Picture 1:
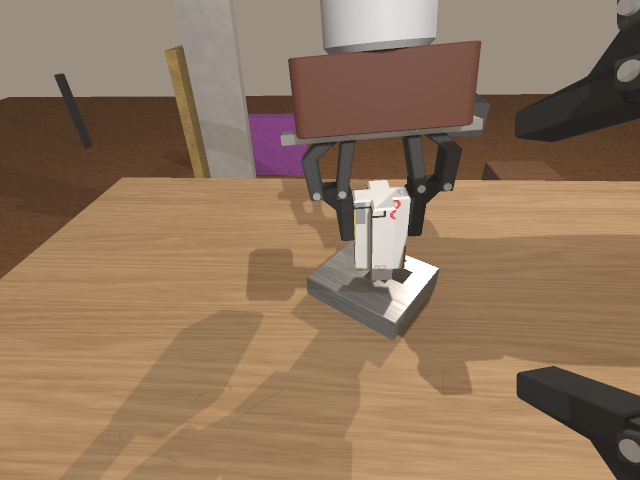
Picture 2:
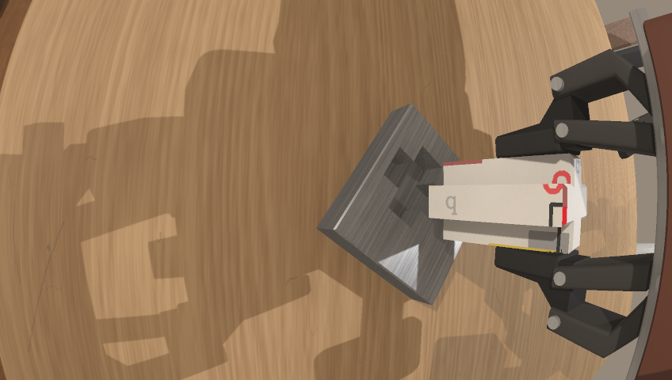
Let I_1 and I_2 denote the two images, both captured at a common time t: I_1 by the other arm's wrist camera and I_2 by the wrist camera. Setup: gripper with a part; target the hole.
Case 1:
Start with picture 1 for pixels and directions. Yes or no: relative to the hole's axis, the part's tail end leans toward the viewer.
Yes

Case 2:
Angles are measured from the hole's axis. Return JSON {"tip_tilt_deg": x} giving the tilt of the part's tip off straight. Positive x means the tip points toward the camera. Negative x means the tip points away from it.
{"tip_tilt_deg": -5}

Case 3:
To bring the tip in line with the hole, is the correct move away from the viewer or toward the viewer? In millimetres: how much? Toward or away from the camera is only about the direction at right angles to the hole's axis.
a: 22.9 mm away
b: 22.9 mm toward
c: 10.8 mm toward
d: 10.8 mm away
d

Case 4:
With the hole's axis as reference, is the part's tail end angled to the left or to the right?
Left

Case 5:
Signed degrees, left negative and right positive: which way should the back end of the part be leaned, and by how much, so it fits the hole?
+3°
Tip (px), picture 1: (378, 264)
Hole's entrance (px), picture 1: (385, 268)
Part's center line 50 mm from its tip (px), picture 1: (380, 205)
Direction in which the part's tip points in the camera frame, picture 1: [0.08, 0.77, 0.63]
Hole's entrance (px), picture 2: (417, 185)
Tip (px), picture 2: (450, 200)
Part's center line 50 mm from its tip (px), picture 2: (556, 202)
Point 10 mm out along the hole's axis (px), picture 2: (432, 184)
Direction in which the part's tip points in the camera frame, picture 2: [-0.54, 0.00, 0.84]
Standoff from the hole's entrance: 11.6 mm
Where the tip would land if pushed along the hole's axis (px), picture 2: (432, 201)
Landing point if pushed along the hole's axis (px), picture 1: (377, 276)
